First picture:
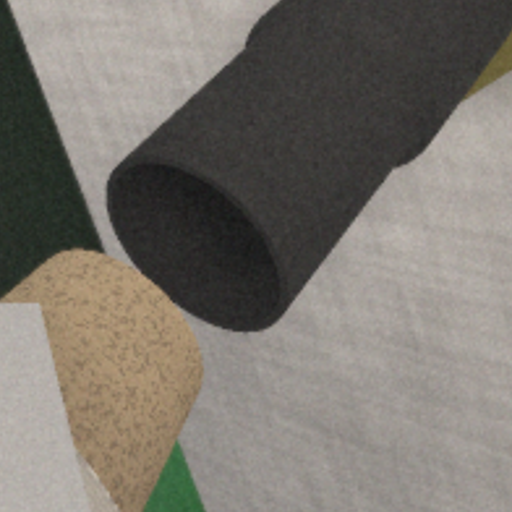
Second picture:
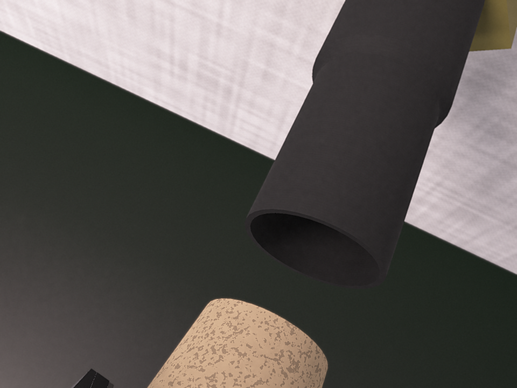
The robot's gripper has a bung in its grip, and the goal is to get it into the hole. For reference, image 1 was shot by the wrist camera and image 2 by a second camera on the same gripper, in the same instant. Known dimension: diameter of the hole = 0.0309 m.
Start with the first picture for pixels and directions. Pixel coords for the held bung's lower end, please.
(114,331)

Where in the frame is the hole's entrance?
(189,244)

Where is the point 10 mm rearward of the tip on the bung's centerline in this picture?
(77,378)

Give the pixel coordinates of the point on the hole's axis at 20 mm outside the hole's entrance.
(115,325)

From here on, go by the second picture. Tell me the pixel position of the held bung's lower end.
(264,339)

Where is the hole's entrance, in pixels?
(312,251)

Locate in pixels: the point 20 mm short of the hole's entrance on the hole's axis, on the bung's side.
(278,333)

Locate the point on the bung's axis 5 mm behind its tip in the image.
(253,361)

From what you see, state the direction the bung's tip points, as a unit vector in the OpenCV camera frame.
[0.44, -0.70, 0.57]

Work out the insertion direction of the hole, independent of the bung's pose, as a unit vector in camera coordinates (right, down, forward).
[0.40, -0.81, 0.44]

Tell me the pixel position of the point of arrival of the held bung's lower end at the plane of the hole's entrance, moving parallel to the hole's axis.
(305,242)

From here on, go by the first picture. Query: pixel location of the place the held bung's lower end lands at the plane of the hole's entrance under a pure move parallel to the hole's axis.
(202,235)

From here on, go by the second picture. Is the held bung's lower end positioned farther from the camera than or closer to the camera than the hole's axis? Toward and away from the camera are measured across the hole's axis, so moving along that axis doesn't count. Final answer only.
Closer

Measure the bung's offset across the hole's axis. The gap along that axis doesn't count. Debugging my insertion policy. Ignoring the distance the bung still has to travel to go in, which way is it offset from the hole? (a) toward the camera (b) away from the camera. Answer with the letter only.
a

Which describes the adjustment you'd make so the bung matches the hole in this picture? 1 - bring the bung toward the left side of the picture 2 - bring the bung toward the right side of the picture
2

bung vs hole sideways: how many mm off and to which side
2.2 mm, left

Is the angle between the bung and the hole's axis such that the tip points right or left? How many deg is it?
Right, 3 deg

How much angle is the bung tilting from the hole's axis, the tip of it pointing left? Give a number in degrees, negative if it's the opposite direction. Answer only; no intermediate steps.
-3

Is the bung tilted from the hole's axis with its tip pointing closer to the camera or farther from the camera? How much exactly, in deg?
Farther, 9 deg

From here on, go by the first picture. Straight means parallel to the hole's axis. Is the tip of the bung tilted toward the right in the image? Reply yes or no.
no
